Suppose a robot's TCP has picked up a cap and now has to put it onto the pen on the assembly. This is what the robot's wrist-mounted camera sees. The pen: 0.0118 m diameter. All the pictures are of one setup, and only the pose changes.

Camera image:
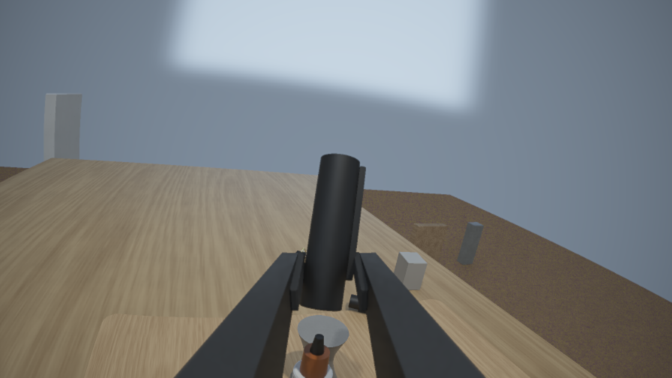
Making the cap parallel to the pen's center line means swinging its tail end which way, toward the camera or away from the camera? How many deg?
toward, 27.6°
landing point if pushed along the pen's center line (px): (315, 338)

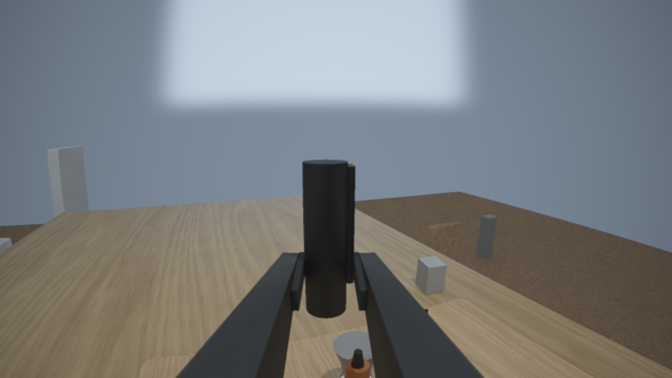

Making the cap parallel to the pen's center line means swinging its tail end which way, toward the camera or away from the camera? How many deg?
toward, 0.1°
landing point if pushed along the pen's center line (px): (326, 352)

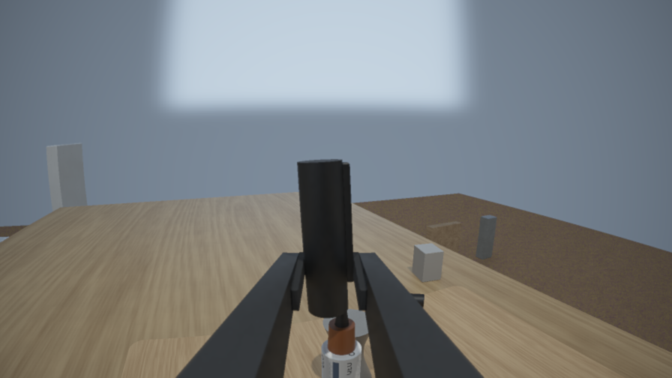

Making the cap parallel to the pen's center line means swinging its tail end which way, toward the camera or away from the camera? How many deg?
toward, 1.6°
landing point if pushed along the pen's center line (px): (328, 309)

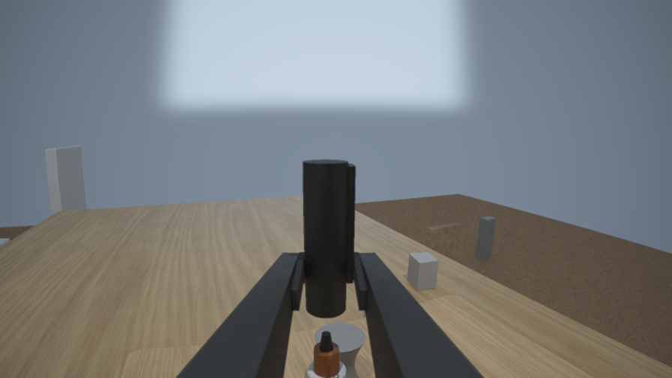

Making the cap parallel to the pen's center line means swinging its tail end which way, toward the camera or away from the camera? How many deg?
0.0°
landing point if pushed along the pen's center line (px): (326, 333)

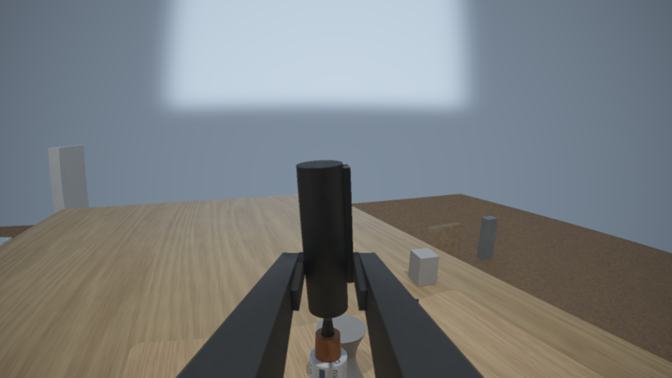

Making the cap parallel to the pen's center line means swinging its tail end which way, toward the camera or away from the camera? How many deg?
away, 4.0°
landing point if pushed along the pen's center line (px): (328, 323)

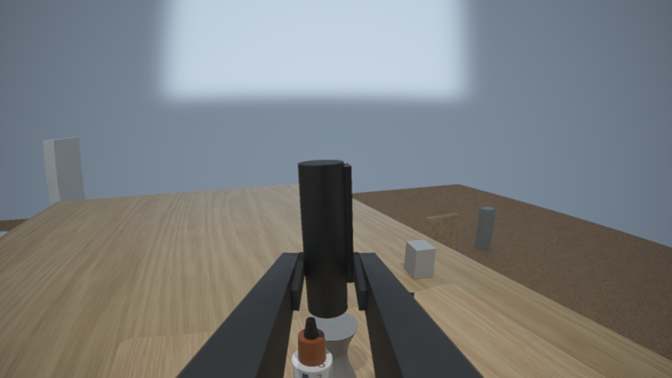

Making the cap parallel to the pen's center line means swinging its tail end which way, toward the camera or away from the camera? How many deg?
toward, 0.3°
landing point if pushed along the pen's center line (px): (327, 313)

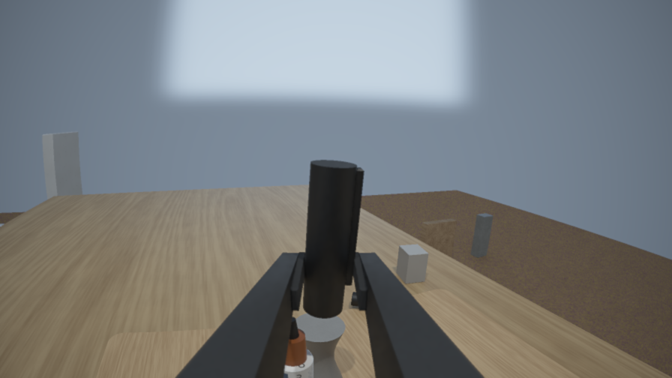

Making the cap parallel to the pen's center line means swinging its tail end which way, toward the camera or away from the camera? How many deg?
away, 2.3°
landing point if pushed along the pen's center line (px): (322, 313)

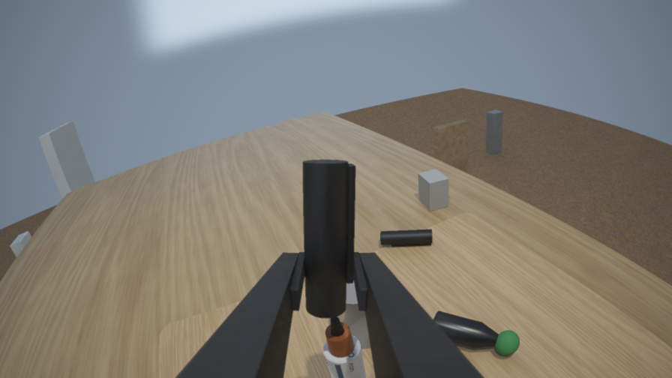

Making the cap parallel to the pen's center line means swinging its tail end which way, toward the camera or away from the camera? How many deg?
toward, 15.0°
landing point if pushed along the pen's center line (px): (328, 319)
